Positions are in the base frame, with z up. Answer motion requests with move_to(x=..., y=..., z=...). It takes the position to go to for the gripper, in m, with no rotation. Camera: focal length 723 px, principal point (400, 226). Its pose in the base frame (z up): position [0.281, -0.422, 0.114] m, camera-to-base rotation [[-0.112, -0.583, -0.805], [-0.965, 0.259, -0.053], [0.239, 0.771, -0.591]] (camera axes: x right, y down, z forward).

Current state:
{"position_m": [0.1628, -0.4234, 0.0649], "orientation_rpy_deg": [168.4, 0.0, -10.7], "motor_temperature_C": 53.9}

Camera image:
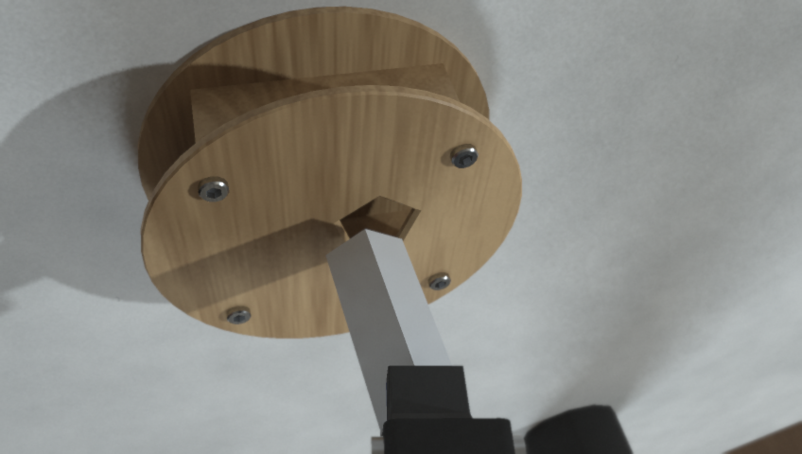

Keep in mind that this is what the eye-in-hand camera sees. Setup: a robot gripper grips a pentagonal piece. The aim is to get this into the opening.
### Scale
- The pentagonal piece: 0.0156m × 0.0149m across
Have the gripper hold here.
move_to(x=0.1628, y=-0.4234, z=0.0649)
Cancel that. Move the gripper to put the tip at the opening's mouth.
move_to(x=0.1615, y=-0.4276, z=0.0579)
